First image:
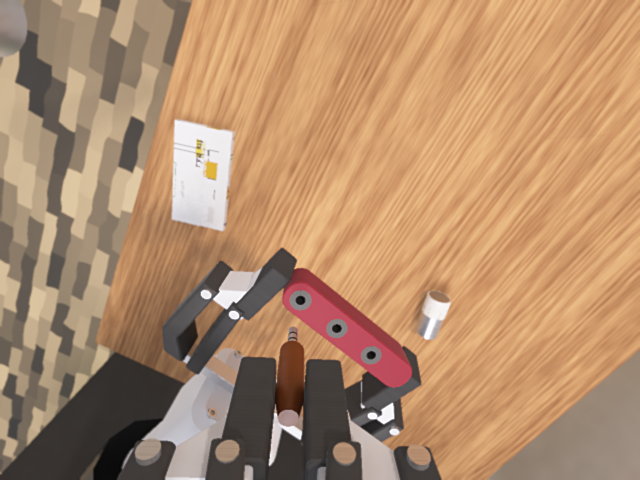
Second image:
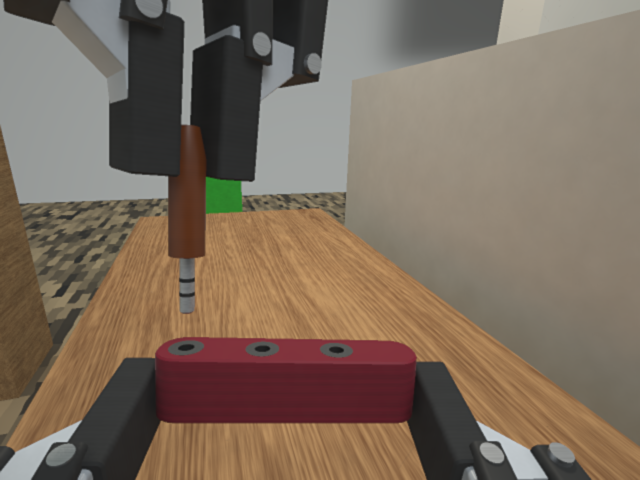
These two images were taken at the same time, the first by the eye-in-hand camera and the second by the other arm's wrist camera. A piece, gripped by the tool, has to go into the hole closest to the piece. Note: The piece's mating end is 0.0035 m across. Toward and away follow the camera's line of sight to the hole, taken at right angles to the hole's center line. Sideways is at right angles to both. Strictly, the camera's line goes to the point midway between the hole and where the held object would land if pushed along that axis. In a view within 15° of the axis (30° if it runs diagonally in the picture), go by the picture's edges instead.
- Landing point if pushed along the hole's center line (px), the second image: (186, 359)
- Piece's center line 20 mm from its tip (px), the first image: (291, 362)
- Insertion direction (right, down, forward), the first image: [-0.04, -0.27, 0.96]
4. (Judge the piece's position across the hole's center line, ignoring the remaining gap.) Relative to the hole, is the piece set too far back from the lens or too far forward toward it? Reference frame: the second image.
Too far forward toward the lens, 6.9 mm.
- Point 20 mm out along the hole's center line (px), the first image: (300, 325)
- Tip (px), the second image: (187, 312)
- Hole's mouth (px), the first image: (300, 300)
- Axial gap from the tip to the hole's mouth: 12.0 mm
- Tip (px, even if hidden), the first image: (293, 329)
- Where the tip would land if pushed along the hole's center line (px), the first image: (294, 314)
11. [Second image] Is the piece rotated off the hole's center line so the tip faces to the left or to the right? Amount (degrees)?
0 degrees
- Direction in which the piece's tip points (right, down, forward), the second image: [-0.05, 0.99, 0.12]
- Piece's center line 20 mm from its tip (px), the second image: (187, 230)
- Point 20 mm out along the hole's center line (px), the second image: (186, 273)
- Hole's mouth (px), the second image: (186, 347)
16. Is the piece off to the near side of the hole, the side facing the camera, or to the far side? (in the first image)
far
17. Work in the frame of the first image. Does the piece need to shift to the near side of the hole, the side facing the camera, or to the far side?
near
